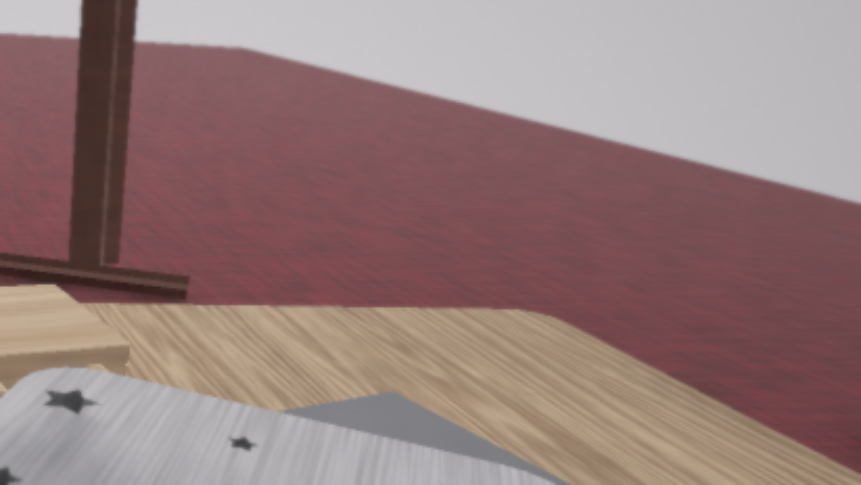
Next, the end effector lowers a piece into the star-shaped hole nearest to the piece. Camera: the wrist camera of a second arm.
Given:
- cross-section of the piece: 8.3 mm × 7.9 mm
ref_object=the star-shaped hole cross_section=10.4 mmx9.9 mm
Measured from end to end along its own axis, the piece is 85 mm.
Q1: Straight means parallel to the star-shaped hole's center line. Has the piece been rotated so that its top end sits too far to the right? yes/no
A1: no
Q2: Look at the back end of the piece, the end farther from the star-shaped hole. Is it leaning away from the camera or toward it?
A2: Away
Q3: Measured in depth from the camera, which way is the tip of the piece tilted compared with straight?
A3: Toward the camera
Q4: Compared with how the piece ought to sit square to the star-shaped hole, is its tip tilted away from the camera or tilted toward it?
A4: Toward it
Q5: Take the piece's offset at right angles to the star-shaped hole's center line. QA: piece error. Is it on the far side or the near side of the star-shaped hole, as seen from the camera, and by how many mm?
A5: Far side, 1 mm
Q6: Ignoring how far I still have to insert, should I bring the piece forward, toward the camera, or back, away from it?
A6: I should bring it forward.
